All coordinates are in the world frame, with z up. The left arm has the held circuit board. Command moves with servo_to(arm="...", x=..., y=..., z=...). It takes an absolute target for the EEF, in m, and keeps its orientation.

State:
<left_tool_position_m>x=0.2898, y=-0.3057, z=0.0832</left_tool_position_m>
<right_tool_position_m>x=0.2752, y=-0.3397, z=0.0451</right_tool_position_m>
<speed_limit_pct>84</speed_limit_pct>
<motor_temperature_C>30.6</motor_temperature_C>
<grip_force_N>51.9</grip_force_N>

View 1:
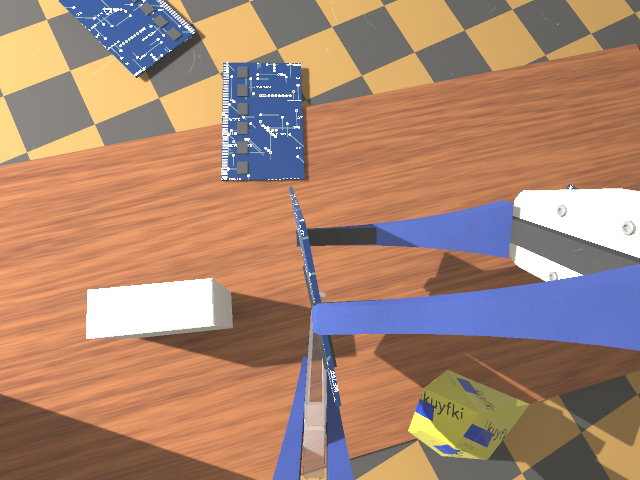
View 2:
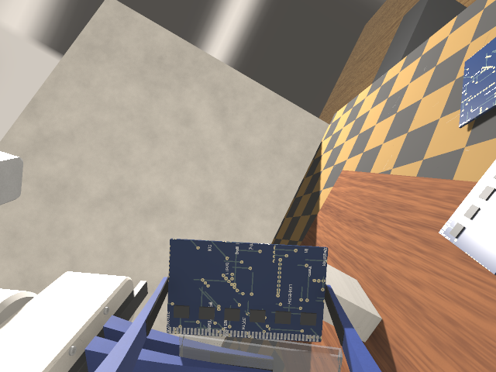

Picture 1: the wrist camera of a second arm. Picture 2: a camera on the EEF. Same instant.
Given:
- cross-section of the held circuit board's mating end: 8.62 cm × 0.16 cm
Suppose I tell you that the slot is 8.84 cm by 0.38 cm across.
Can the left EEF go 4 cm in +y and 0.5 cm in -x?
servo_to(arm="left", x=0.2848, y=-0.2657, z=0.0832)
